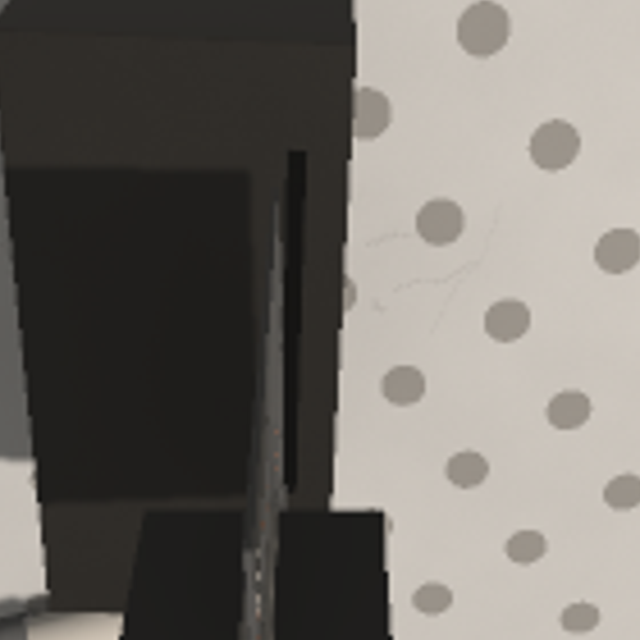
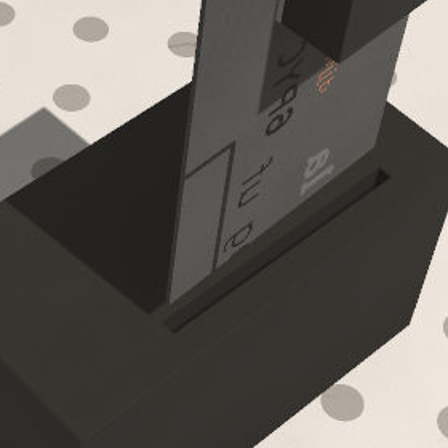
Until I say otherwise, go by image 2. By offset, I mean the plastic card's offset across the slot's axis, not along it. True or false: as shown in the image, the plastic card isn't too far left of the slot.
False
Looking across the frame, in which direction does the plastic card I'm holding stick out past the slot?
To the left.
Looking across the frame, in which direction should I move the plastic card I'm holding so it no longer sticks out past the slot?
To the right.
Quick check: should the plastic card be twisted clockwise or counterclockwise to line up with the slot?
clockwise
